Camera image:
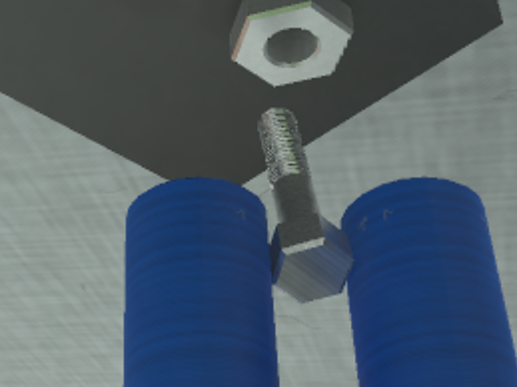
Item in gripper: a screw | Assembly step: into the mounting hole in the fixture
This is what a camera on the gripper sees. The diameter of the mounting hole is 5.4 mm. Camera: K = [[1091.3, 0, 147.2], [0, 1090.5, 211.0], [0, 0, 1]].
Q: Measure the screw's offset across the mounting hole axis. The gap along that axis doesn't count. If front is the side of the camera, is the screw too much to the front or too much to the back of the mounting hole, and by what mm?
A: Too much to the back, 3.0 mm.

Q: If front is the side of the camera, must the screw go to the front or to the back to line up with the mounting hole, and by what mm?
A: To the front, 3.0 mm.

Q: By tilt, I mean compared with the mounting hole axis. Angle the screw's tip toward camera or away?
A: toward

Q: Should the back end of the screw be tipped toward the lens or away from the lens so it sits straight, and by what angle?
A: Away from the lens, 21°

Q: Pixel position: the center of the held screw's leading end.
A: [277, 123]

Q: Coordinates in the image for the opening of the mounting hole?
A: [291, 48]

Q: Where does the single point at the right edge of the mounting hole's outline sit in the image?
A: [317, 45]

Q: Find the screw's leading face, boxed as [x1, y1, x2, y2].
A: [257, 106, 296, 140]

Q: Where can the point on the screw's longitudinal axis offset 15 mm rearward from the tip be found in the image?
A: [296, 204]

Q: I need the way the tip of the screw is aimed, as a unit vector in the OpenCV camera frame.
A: [-0.02, -0.56, 0.83]

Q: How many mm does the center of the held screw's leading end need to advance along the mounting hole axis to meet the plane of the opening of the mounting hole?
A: 7.3 mm

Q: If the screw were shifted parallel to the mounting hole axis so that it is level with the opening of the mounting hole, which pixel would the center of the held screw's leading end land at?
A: [272, 69]

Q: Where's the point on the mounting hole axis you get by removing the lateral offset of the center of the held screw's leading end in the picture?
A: [297, 102]

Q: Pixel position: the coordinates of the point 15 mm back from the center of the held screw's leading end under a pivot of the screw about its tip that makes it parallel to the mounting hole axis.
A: [287, 246]
